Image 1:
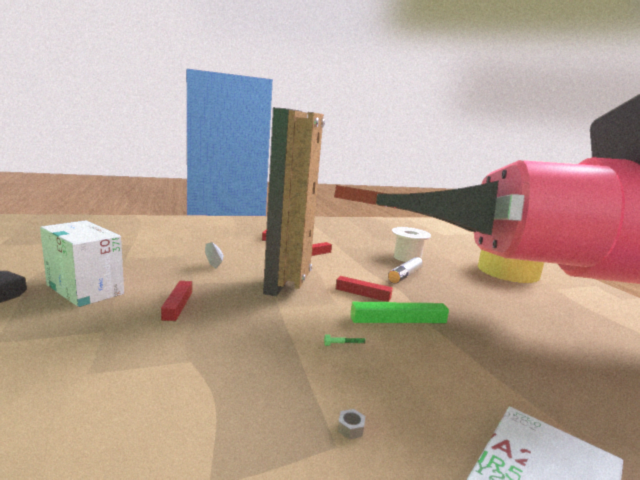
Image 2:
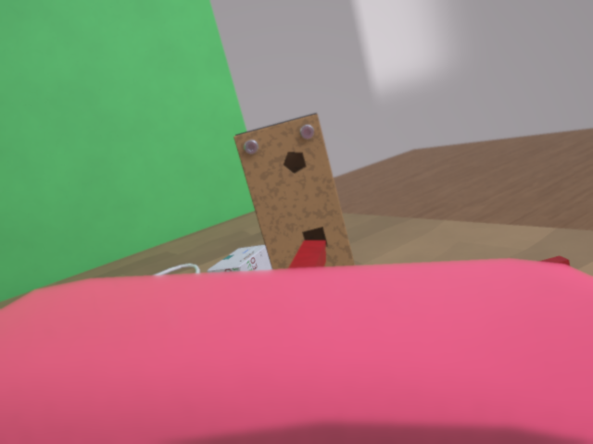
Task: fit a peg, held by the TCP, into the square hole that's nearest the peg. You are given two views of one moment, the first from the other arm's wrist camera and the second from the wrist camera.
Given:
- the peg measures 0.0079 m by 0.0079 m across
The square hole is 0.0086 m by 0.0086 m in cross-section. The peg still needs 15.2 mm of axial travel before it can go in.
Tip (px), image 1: [336, 191]
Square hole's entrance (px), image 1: [313, 188]
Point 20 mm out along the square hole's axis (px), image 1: [344, 192]
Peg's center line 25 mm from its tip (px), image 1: [374, 198]
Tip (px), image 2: [315, 250]
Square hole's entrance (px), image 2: [315, 239]
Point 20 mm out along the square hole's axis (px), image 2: [318, 253]
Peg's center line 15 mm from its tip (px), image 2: [308, 265]
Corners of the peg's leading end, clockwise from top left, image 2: [303, 240], [325, 240], [326, 261], [304, 260]
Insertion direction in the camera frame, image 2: [-0.02, -0.21, 0.98]
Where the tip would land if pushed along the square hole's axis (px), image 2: [312, 240]
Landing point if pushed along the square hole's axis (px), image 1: [313, 188]
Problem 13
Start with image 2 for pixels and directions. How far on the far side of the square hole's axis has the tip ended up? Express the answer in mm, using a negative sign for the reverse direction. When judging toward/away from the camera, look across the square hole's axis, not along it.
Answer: 0.0
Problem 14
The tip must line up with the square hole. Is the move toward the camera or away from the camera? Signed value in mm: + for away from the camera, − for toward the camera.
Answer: 0.0
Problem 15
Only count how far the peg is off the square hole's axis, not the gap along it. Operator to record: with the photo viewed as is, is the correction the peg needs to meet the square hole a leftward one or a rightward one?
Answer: Rightward
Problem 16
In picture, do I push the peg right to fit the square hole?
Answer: Yes
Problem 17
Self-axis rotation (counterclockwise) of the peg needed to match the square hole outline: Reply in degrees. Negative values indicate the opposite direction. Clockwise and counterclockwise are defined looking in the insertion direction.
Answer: 12
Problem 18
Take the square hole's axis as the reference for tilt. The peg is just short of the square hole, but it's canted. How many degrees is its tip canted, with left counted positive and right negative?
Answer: -13°
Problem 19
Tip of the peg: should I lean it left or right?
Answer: Left.
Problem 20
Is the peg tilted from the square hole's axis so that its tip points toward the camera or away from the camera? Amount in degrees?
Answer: Toward, 1°
